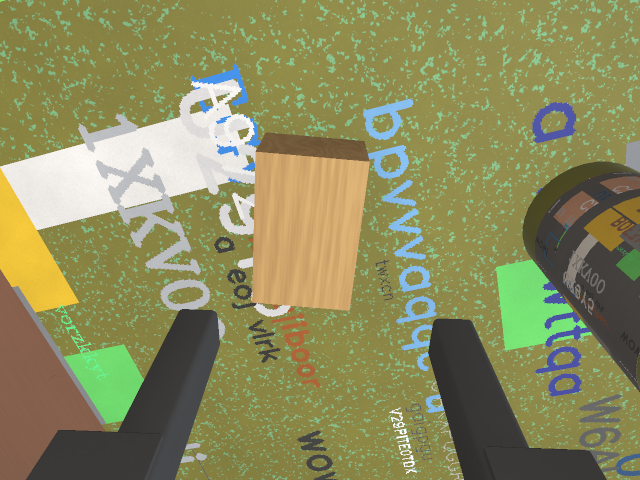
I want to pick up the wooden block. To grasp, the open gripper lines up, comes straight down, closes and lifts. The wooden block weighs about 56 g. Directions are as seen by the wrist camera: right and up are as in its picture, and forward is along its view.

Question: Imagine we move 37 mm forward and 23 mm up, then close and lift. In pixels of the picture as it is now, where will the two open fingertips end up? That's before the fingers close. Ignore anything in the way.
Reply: (239, 252) and (406, 258)

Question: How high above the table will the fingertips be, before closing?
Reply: 44 mm

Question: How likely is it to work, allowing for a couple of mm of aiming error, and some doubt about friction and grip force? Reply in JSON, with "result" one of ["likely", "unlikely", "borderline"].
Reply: {"result": "unlikely"}

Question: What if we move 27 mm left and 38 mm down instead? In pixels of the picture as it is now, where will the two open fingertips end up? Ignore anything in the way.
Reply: (132, 454) and (343, 463)

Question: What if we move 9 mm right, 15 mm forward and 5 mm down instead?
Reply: (255, 335) and (446, 342)

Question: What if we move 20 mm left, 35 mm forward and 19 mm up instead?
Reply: (185, 261) and (355, 267)

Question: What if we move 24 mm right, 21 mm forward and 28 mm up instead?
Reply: (299, 238) and (484, 245)

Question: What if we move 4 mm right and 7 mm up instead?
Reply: (232, 306) and (444, 314)

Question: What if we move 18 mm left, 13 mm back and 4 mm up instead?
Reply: (144, 325) and (378, 334)

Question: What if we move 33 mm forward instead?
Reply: (238, 312) and (409, 318)

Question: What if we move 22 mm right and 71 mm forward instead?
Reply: (300, 299) and (441, 305)
